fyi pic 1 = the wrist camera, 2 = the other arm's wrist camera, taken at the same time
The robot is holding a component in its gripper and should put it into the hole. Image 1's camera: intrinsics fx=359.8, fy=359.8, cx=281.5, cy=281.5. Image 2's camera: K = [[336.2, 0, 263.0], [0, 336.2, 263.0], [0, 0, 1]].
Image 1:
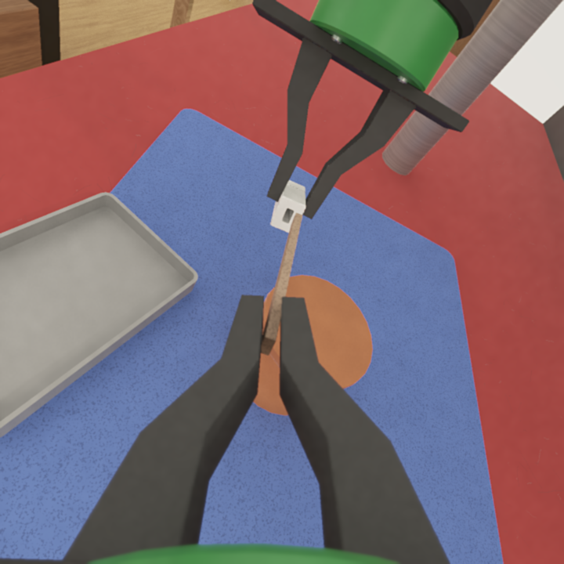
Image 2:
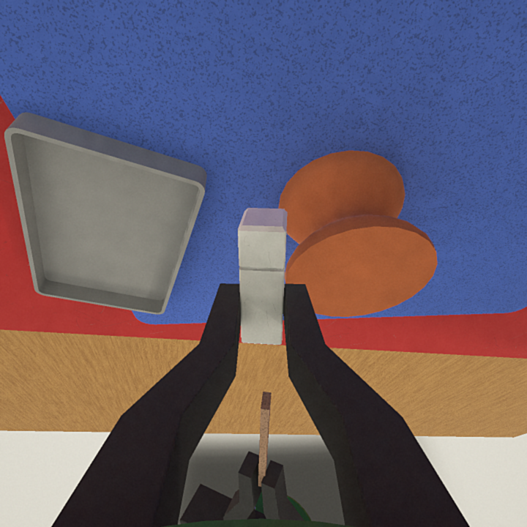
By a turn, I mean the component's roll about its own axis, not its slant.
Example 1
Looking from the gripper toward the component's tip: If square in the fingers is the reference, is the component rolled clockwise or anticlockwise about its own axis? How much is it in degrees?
16° clockwise
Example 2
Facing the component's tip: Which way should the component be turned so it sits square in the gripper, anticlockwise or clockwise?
clockwise
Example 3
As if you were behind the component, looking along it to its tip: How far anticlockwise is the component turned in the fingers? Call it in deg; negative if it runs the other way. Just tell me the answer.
-16
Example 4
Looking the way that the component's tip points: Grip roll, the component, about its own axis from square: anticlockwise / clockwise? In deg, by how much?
16° clockwise
